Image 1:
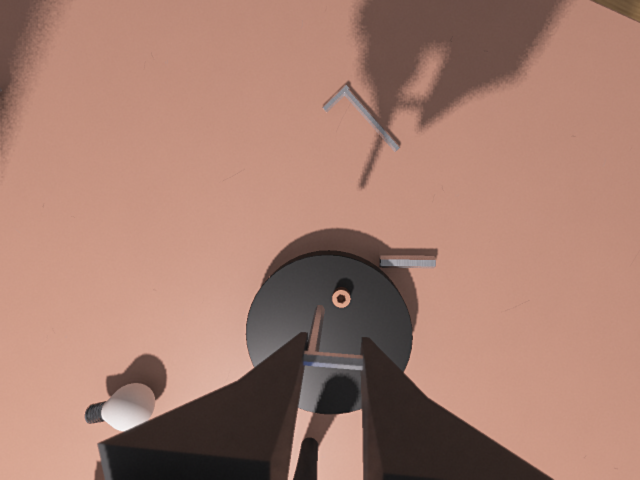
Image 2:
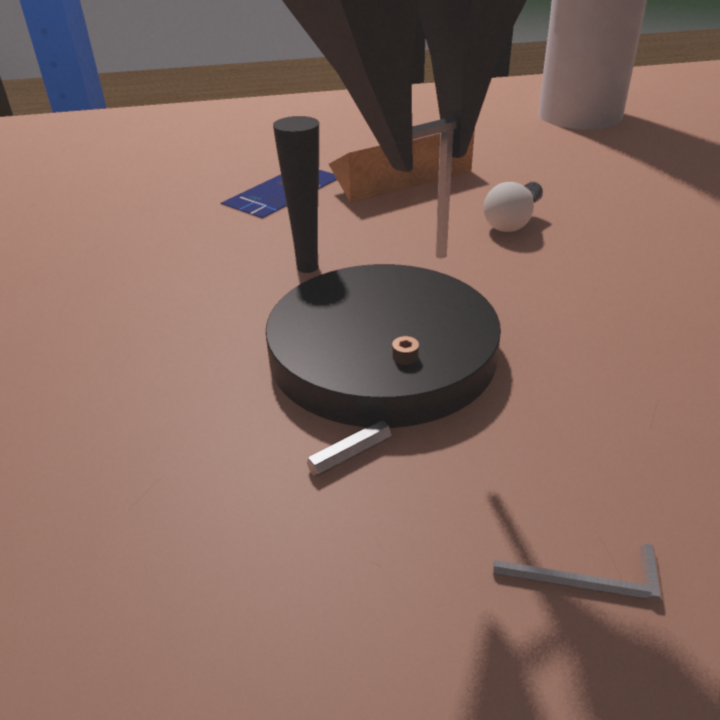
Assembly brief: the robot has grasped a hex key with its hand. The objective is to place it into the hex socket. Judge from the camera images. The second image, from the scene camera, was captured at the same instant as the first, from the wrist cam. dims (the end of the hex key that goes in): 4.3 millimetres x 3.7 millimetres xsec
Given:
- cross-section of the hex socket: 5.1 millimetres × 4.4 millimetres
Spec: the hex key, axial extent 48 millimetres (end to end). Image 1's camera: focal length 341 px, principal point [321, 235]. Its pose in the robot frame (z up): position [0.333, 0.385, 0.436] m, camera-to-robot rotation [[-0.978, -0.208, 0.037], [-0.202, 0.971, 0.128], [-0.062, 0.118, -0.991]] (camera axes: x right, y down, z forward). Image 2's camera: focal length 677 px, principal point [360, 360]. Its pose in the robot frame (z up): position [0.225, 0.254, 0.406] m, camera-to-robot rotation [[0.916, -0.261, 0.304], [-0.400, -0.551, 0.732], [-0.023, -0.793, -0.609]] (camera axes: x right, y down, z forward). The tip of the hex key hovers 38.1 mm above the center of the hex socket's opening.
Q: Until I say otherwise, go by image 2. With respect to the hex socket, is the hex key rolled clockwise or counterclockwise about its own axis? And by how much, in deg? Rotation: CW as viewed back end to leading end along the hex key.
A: Hard to tell from this view: somewhere between 8° counterclockwise and 39° counterclockwise. I'd look again from closer, or from another side.
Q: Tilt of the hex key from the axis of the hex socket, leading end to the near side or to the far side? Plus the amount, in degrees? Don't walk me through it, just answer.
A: 0°
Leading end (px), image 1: [320, 308]
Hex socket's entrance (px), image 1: [341, 298]
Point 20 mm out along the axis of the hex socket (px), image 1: [341, 310]
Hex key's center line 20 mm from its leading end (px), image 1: [316, 326]
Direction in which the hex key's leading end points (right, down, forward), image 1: [0.06, -0.13, 0.99]
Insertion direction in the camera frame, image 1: [0.06, -0.12, 0.99]
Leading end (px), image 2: [441, 256]
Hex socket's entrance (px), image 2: [405, 344]
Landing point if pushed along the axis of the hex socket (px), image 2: [436, 344]
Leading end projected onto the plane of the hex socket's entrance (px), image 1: [324, 286]
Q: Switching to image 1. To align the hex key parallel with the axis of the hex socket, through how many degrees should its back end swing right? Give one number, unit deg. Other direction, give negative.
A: 0
